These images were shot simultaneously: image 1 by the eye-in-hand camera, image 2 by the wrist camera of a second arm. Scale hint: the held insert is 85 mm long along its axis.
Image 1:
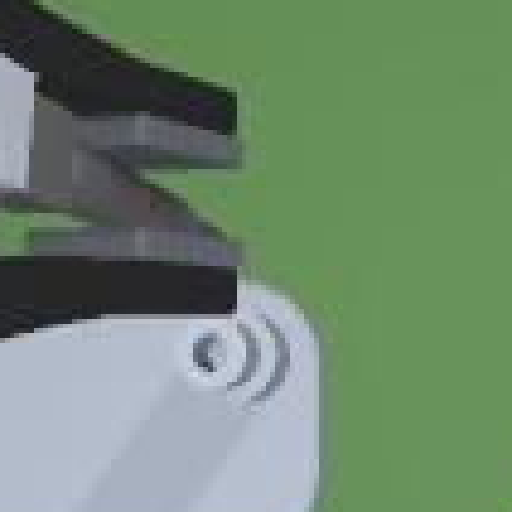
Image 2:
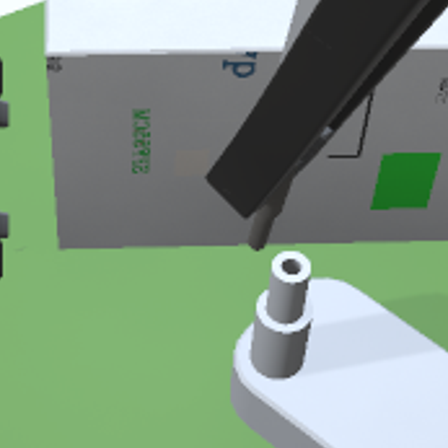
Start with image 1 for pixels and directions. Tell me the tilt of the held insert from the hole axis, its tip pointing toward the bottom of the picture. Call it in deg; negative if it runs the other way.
3

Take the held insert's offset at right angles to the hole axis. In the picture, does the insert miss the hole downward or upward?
It misses upward in the picture.

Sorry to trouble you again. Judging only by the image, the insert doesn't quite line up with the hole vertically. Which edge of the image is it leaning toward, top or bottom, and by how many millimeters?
Top, 10.4 mm

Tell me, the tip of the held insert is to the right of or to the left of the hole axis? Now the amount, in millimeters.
2.2 mm right

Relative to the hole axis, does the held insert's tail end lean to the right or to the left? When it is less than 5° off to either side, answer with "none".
Left

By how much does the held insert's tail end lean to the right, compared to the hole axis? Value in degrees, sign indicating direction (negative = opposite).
-8
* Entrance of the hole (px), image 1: (210, 352)
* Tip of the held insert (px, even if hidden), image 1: (212, 246)
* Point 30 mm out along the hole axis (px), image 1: (168, 346)
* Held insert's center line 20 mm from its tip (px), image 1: (150, 216)
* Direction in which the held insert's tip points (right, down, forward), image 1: [0.14, 0.07, 0.99]
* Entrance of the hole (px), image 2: (291, 266)
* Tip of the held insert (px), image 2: (256, 243)
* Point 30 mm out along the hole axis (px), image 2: (306, 171)
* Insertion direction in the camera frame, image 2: [-0.02, 0.57, 0.82]
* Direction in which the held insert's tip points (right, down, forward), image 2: [-0.10, 0.45, 0.89]
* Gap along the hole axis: 16.1 mm
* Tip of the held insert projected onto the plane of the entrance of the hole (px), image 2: (250, 292)
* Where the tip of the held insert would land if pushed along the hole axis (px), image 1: (231, 258)

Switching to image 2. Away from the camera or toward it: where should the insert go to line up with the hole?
Away from it

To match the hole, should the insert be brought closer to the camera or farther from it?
Farther
